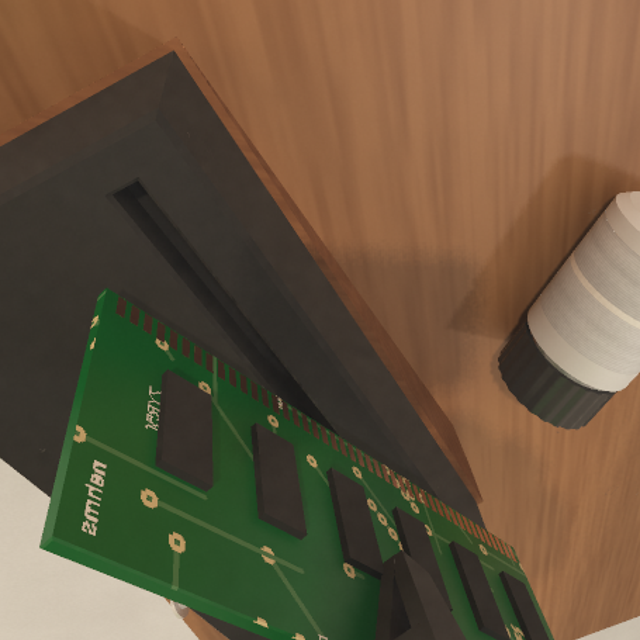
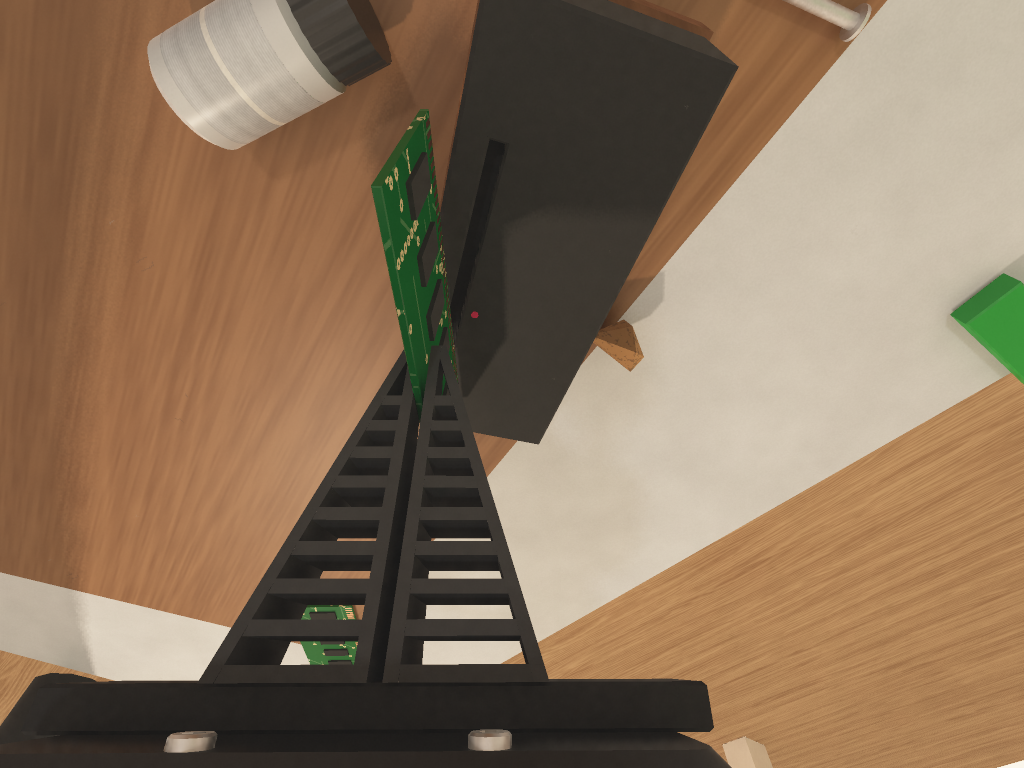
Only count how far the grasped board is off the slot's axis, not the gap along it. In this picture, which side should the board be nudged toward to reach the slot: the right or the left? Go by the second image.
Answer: It should be nudged toward the right.
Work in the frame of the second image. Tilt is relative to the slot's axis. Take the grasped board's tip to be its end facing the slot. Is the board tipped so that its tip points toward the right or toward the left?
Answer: Its tip points toward the right.
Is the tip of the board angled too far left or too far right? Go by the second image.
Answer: Too far right
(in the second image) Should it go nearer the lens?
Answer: No
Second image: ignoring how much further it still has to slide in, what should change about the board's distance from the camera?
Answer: make it farther
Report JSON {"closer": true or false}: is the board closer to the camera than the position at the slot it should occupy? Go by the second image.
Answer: {"closer": true}
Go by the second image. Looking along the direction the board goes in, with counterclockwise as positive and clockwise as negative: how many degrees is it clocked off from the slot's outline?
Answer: 16°
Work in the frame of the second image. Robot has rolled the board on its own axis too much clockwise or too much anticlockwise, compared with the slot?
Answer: anticlockwise
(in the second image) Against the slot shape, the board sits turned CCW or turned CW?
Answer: CCW
